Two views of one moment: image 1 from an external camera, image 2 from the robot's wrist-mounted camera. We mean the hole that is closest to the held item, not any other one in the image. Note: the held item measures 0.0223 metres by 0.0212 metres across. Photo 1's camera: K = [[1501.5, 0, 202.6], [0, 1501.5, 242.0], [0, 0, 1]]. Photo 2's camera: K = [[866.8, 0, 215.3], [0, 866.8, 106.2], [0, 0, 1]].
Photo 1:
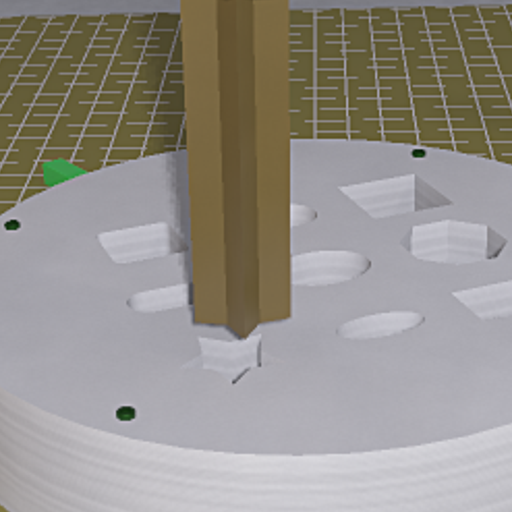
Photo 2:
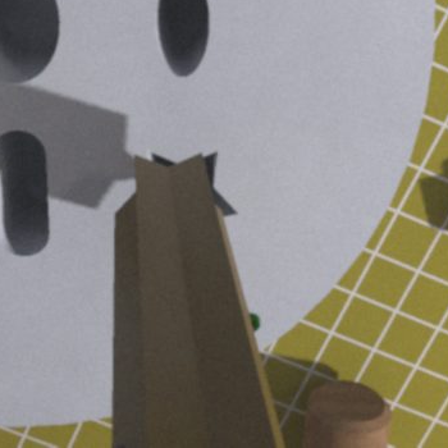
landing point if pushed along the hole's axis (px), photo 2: [170, 179]

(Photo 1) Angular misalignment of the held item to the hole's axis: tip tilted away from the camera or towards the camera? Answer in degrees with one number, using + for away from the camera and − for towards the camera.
+6

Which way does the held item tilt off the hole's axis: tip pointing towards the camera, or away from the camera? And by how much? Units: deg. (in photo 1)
away, 6 degrees
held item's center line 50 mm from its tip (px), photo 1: [237, 119]

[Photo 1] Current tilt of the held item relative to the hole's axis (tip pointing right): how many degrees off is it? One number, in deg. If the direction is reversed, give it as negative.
0
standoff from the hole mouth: 1.0 cm

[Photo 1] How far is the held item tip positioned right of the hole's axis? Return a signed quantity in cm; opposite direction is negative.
+0.3

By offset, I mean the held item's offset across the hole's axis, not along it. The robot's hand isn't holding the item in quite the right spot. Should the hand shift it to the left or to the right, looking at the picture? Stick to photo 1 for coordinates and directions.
It should shift it to the left.
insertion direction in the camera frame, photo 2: [0.00, -0.28, 0.96]
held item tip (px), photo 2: [168, 196]
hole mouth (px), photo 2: [182, 196]

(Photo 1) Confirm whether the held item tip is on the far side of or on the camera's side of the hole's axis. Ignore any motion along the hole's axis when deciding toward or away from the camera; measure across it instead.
far side

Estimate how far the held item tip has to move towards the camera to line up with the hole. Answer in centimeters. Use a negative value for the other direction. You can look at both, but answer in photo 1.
+0.4
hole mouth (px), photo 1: [231, 356]
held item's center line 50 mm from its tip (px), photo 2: [185, 328]
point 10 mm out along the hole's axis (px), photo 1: [230, 318]
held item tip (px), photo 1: [242, 311]
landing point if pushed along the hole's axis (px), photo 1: [243, 348]

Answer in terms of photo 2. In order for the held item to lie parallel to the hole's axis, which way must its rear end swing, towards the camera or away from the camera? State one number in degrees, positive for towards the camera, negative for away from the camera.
+1

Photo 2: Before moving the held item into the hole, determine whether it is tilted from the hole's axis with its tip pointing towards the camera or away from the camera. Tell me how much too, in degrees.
towards, 1 degree
